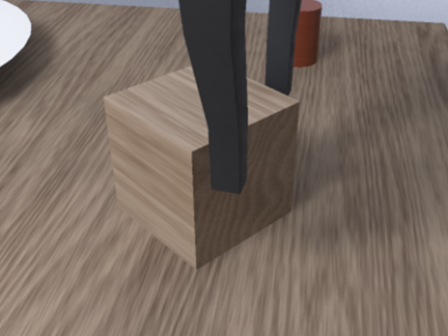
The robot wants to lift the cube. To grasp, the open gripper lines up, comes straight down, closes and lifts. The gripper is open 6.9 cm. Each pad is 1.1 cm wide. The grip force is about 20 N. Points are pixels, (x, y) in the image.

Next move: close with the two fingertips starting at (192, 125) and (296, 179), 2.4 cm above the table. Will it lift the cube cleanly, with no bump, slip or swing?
Yes
